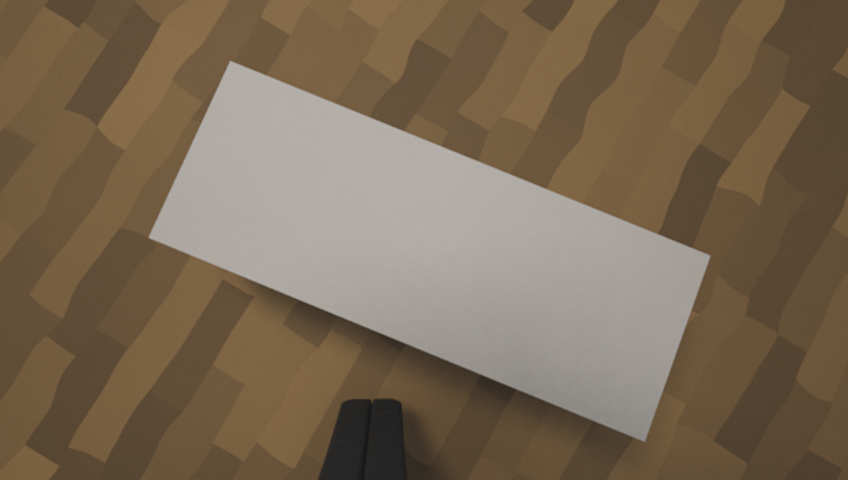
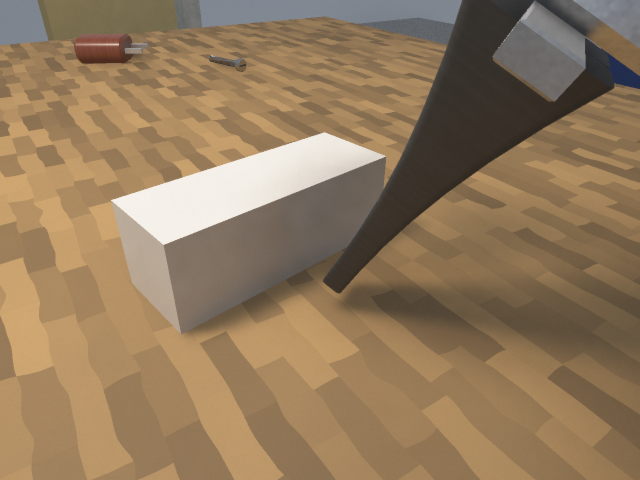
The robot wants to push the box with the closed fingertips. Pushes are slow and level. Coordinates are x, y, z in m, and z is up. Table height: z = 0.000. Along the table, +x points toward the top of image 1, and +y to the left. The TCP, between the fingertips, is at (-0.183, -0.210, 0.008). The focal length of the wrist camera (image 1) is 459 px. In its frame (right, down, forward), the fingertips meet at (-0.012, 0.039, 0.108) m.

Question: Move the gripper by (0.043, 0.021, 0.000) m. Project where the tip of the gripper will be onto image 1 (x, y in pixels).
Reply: (288, 225)

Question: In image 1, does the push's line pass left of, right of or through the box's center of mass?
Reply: Left of it

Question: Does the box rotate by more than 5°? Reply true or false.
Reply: true

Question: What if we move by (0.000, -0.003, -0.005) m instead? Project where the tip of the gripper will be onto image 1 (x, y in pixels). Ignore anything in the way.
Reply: (386, 402)

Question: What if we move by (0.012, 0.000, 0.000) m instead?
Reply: (372, 358)
